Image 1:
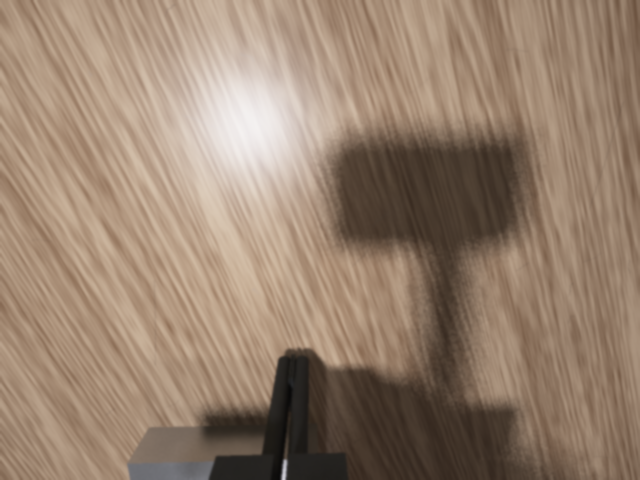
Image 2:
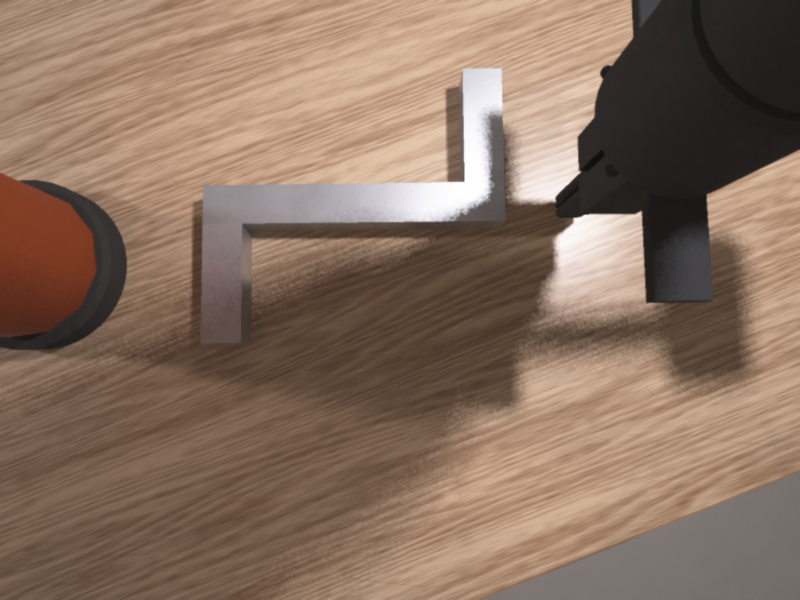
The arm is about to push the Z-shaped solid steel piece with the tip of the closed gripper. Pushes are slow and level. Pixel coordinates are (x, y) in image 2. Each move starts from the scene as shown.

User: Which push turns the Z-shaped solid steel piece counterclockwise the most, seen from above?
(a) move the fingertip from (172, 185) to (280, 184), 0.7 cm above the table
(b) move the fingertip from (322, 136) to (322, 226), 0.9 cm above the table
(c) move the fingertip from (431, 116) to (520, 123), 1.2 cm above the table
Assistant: (b)

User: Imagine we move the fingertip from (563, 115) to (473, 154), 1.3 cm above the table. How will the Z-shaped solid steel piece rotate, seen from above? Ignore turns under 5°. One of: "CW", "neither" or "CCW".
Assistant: neither

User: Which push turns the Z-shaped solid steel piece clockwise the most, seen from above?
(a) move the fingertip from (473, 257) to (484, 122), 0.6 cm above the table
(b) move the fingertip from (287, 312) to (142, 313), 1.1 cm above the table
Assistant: (b)

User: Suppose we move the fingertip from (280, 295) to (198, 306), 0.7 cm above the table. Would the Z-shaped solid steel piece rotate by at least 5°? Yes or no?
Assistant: Yes

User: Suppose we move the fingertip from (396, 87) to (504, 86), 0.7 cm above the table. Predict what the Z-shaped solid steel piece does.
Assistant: It slides, and turns clockwise by about 10° (seen from above).

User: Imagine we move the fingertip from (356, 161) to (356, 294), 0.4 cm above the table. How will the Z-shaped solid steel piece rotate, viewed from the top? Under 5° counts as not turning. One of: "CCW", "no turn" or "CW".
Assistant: no turn

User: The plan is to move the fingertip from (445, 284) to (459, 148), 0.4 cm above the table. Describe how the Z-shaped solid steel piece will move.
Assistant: It slides, and turns counterclockwise by about 25° (seen from above).

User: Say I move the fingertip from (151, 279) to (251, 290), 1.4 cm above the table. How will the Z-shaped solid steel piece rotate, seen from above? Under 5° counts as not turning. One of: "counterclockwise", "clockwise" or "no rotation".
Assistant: counterclockwise

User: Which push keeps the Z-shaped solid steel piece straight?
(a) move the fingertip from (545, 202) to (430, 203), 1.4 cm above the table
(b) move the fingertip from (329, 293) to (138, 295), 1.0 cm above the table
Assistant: (a)

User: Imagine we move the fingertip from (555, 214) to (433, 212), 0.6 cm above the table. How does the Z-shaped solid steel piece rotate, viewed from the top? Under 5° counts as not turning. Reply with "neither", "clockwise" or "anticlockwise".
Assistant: neither

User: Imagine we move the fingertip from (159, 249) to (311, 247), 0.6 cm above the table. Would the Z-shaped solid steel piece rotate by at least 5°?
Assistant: Yes.

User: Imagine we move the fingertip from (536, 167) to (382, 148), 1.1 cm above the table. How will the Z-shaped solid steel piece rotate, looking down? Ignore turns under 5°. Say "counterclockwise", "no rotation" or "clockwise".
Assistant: counterclockwise
